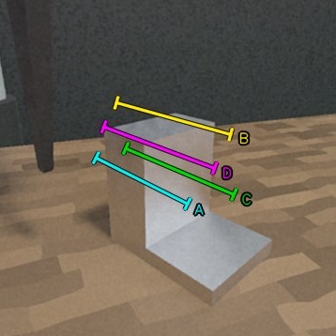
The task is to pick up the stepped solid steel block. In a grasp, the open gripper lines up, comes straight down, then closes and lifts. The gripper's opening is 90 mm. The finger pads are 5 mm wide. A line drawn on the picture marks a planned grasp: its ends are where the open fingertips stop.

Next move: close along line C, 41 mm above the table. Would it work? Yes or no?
Yes
